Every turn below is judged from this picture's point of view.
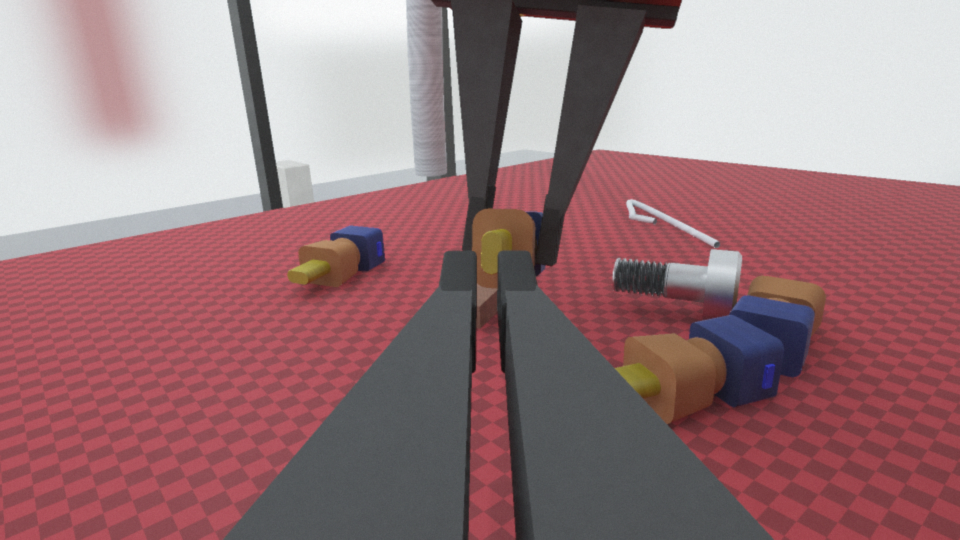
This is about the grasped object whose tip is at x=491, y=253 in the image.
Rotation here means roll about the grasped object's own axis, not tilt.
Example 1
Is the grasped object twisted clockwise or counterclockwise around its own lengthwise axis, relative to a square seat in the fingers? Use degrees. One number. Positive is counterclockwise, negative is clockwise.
8

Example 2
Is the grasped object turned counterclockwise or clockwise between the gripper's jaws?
counterclockwise

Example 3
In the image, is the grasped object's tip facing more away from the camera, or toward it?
toward
